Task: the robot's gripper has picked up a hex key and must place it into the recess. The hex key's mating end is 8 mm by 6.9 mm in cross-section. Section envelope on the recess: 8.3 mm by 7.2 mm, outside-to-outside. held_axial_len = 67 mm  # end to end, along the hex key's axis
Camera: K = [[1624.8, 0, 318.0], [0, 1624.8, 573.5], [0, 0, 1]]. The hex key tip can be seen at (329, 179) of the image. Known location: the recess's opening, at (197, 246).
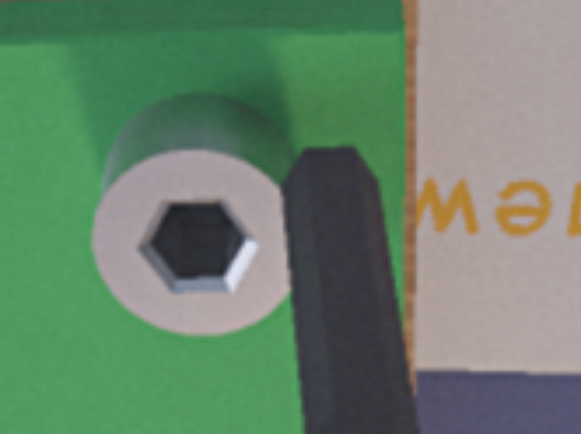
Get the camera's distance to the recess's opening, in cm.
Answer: 13.8 cm
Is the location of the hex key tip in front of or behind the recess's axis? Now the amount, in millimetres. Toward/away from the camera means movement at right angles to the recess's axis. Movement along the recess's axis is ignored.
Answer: 7 mm in front
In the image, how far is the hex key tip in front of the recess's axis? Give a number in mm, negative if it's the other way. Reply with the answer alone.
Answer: 7
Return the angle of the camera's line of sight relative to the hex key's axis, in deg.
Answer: 36
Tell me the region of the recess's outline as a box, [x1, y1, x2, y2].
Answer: [150, 207, 244, 284]
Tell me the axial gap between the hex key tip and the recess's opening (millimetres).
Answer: 1
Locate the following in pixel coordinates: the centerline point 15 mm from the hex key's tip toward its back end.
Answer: (344, 299)
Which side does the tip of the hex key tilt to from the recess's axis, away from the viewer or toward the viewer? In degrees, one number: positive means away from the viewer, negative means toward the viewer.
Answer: -7
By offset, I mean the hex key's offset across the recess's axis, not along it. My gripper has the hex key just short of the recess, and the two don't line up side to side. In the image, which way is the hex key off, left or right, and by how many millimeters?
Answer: Right, 10 mm
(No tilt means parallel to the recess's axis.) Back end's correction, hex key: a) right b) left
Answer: b
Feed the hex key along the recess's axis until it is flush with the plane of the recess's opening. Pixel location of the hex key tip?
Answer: (328, 175)
